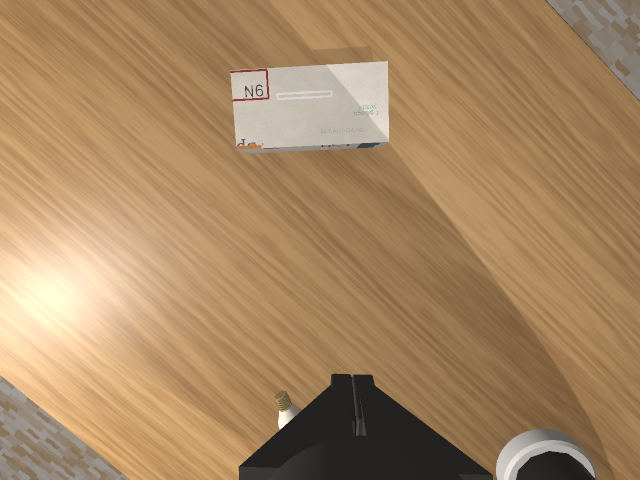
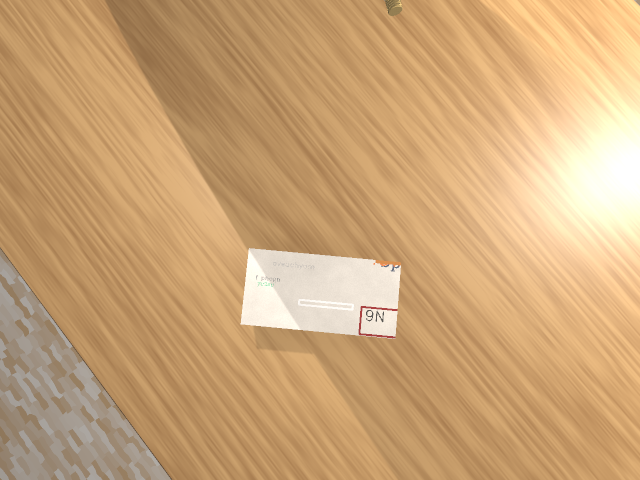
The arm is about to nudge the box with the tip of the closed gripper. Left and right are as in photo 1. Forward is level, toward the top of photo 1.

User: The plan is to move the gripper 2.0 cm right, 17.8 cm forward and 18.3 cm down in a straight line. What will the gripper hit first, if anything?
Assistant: The box
